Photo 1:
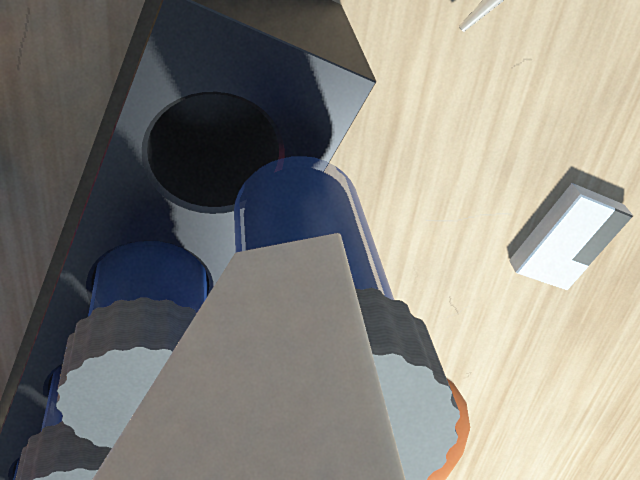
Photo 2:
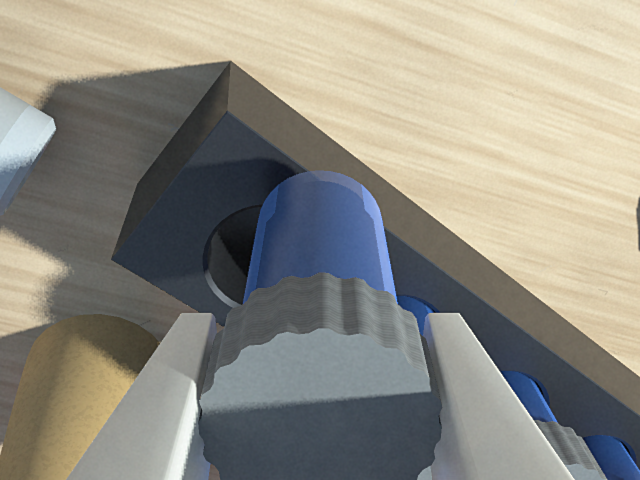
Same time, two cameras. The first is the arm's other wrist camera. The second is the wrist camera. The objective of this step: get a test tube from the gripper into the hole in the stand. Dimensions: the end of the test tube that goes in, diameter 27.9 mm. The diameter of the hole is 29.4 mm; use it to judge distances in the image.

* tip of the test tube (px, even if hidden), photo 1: (297,211)
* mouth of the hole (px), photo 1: (214,156)
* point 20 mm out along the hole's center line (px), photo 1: (215,208)
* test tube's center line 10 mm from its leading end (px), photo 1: (301,235)
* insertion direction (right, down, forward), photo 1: [-0.14, -0.62, 0.78]
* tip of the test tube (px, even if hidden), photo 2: (320,226)
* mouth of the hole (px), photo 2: (267,262)
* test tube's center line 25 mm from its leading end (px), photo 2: (320,283)
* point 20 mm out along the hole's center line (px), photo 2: (269,306)
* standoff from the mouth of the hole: 11 mm
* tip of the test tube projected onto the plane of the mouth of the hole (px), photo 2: (315,205)
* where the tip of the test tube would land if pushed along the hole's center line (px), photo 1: (291,182)
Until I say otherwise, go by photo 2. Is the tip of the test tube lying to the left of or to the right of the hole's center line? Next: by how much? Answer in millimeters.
14 mm right
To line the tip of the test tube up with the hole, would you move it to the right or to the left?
left
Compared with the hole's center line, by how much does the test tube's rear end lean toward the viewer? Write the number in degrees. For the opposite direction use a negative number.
1
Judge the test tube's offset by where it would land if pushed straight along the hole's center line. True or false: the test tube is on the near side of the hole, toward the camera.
True
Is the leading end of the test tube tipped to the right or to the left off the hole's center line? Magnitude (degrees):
5° right
